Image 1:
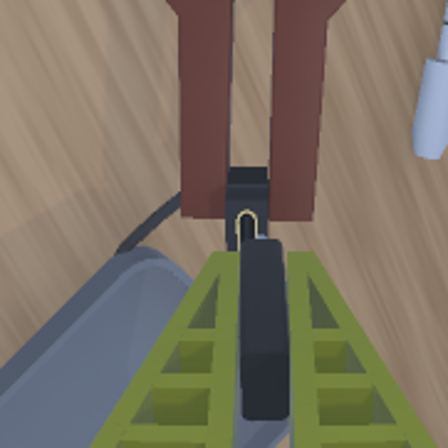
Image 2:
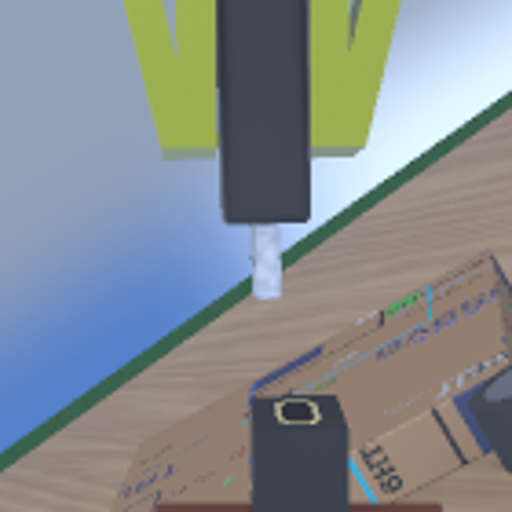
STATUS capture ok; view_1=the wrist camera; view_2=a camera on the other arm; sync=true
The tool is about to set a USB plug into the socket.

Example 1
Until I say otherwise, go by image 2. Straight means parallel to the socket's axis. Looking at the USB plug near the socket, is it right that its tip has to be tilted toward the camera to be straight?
No

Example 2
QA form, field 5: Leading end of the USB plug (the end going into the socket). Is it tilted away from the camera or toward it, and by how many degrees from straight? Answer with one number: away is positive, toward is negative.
-7°

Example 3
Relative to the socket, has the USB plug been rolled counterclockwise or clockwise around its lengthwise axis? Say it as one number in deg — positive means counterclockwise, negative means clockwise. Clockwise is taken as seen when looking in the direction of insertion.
1
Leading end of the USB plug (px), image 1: (261, 252)
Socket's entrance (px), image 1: (246, 233)
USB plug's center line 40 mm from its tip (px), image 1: (264, 372)
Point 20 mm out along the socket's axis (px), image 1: (245, 271)
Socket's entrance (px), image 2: (297, 412)
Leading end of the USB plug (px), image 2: (266, 297)
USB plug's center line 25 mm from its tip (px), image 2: (259, 28)
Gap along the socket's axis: 11.5 mm
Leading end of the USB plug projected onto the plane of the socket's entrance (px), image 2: (267, 413)
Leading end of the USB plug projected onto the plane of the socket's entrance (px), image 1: (261, 231)

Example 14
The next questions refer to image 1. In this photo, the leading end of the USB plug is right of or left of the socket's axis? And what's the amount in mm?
Right, 2.9 mm

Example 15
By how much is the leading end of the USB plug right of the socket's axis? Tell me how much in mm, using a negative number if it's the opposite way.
2.9
